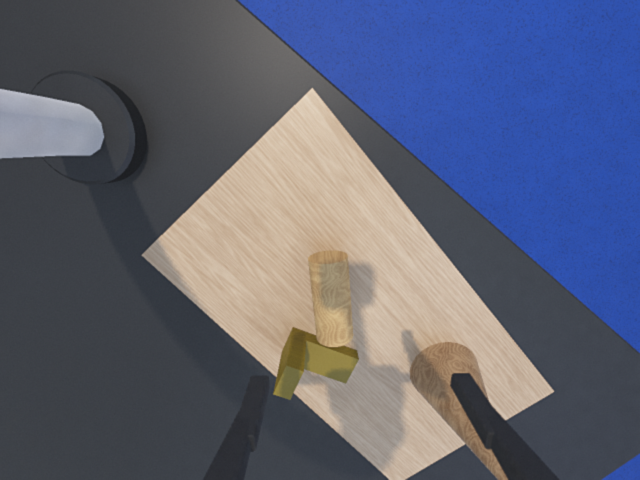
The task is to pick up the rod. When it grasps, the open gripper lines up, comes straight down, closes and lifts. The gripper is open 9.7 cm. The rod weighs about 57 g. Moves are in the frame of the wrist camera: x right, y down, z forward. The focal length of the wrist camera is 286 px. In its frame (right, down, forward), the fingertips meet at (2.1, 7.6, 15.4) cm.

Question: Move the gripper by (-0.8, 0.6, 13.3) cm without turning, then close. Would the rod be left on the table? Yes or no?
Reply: No

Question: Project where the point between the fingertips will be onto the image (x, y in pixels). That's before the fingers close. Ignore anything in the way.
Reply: (333, 321)

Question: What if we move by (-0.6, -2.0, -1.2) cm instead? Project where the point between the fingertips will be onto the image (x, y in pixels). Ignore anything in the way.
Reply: (351, 351)

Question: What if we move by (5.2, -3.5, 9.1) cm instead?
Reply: (406, 286)

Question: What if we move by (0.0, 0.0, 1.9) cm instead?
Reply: (355, 365)

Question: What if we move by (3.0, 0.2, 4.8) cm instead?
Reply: (392, 350)
